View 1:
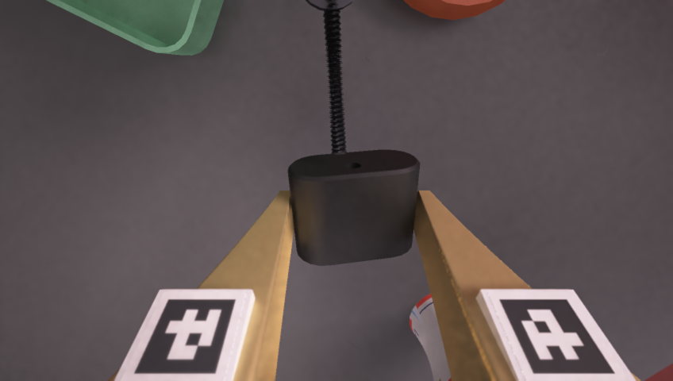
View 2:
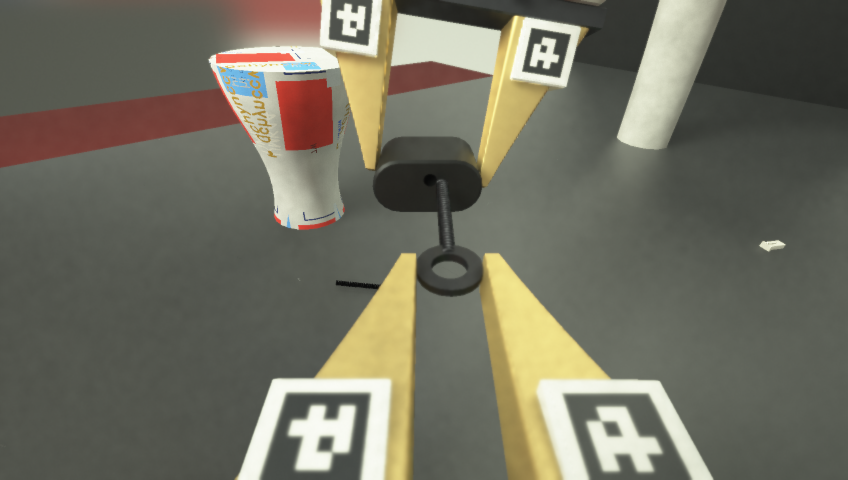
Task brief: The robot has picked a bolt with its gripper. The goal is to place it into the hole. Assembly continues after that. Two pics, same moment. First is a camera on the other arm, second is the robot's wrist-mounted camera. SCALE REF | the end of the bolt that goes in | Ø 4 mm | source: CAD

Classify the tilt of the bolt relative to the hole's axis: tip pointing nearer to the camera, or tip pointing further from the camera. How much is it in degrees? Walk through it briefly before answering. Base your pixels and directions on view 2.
Tip at (441, 184)
30 mm back along its center line: (447, 244)
If it were straight, that would be at (446, 232)
The difference has a component of 11.8 px further from the camera
At about 3.44 px/mm, that's 11.8 / 3.44 = 3.4 mm
Its back end leans asin(3.4 / 30) = 7° that way, so its tip points nearer to the camera
Final answer: nearer, 7°
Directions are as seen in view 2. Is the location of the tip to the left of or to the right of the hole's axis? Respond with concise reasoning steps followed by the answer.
Tip at (441, 184), hole at (430, 180)
Gap along the axis ≈ 3.7 mm
Pushed straight in, it lands at (441, 179)
Its miss has a component of 11.3 px to the right
Scale that way ≈ 3.12 px/mm
Offset = 11.3 / 3.12 = 3.6 mm
Final answer: right
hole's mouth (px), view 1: (353, 165)
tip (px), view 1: (339, 153)
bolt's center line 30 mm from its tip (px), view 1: (332, 19)
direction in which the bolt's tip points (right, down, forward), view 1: [0.06, 0.94, 0.34]
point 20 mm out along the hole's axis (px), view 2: (431, 208)
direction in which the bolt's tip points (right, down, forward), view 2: [0.00, -0.62, 0.78]
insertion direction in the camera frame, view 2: [0.01, -0.53, 0.85]
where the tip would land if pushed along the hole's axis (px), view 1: (339, 167)
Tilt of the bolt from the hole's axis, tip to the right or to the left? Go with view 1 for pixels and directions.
right
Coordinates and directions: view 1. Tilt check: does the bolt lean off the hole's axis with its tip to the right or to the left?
right
